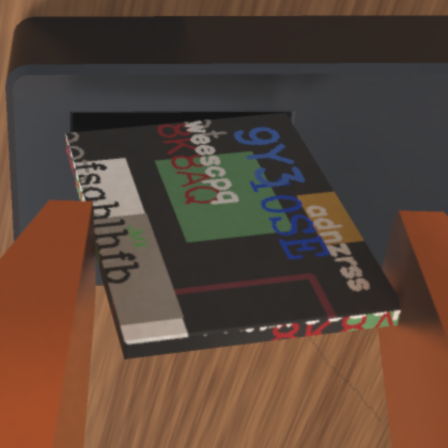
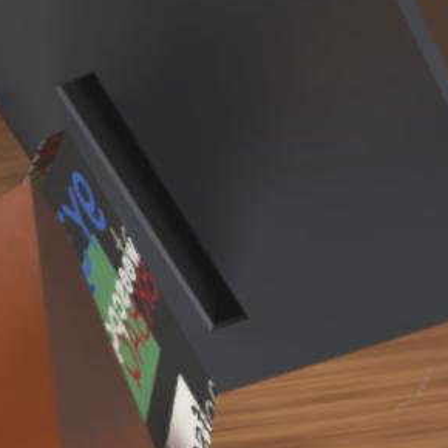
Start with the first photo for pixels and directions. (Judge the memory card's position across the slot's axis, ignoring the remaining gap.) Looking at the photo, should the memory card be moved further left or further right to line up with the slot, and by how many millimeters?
Further right, 0.7 mm

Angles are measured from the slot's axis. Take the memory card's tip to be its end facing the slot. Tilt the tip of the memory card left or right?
Right

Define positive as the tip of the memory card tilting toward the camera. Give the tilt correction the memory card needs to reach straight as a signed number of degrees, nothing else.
-7

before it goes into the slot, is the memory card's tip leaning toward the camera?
yes

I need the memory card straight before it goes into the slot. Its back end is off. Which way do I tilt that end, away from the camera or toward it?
Toward the camera.

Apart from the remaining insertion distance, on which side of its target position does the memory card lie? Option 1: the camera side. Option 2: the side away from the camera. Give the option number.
1

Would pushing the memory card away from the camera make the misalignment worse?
No

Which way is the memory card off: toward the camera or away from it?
Toward the camera, 2.1 mm.
